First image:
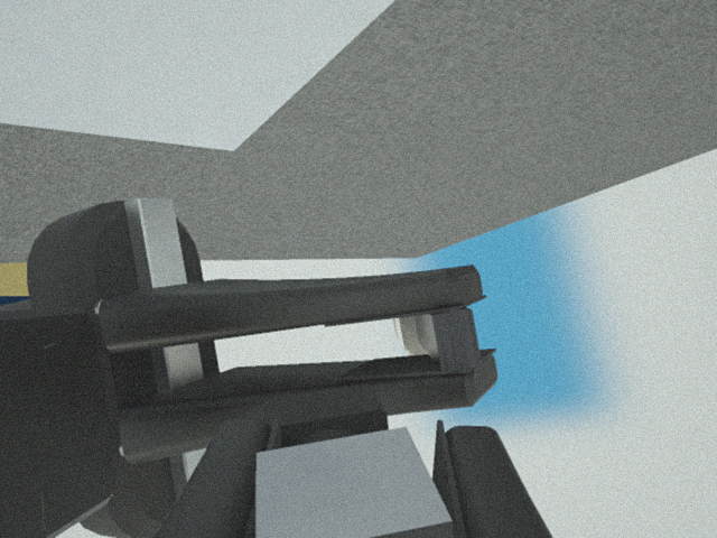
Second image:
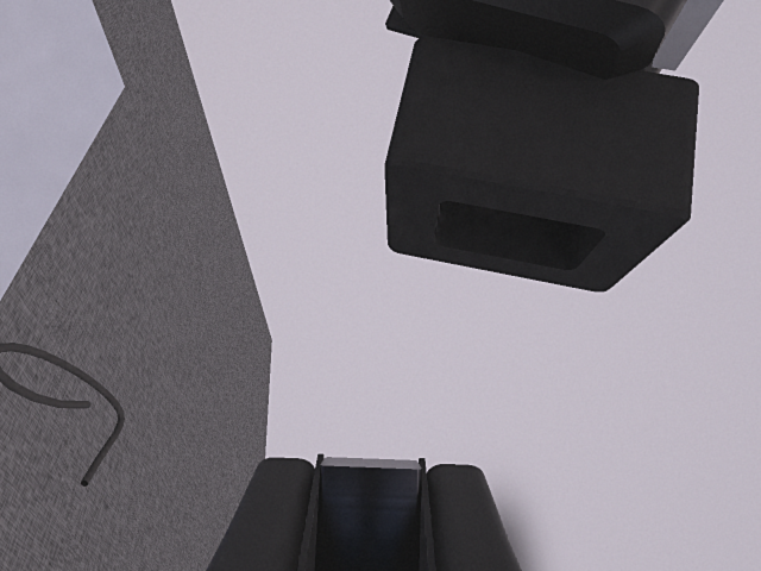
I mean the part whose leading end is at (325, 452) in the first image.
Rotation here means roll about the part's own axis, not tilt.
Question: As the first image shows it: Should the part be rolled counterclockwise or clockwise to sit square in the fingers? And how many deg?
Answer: 8 degrees clockwise

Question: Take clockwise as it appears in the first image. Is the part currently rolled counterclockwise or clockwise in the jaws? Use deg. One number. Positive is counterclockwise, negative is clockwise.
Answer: 8

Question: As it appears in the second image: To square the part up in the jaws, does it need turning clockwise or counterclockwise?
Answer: counterclockwise

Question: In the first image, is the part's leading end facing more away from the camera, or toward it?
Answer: away
